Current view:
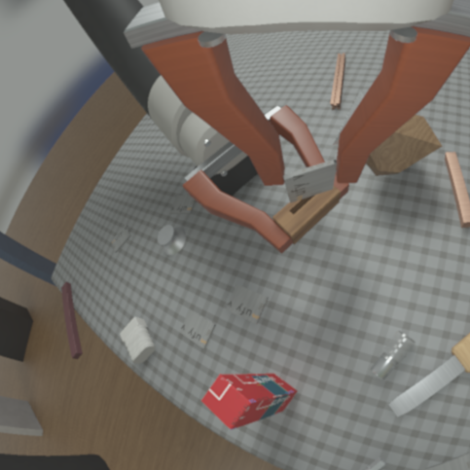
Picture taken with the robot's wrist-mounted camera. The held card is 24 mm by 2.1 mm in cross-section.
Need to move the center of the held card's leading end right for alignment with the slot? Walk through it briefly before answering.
Leading end at [311, 194], slot at [307, 198]
Gap along the axis ≈ 10.5 mm
Pushed straight in, it lands at [311, 202]
Its miss has a component of 3.7 px right
Scale that way ≈ 1.76 px/mm
Offset = 3.7 / 1.76 = 2.1 mm
Answer: No
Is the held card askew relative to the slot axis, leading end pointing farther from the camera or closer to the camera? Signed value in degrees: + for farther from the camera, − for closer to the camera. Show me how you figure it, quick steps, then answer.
If it were straight, the held card would be seen about 27° from end-on
It's seen about 20° from end-on
Its tail end leans 27 - 20 = 7° closer to the camera, so its leading end points farther from the camera
Answer: +7
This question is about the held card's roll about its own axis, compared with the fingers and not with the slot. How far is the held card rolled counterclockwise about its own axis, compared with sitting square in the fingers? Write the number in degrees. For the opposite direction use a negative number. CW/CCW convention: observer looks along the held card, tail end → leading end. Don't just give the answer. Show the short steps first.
Across its leading end, its midline runs from [289, 201] to [332, 187]
Square in the fingers, that would run from [288, 195] to [333, 193]
So it's rolled about 17° counterclockwise
Answer: +17
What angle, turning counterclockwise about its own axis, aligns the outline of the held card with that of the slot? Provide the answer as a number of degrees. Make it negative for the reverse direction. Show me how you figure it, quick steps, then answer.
Across its leading end, its midline runs from [289, 201] to [332, 187]
Matched to the slot, that would run from [294, 209] to [326, 179]
So it's rolled about 26° clockwise
Answer: +26
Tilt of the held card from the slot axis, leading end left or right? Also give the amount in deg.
Left, 1 deg
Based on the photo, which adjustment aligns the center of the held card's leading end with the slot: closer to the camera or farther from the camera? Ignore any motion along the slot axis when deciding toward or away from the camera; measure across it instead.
Farther
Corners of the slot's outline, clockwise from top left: [289, 210], [320, 182], [325, 186], [293, 214]
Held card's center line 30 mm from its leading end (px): [310, 170]
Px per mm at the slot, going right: 1.7
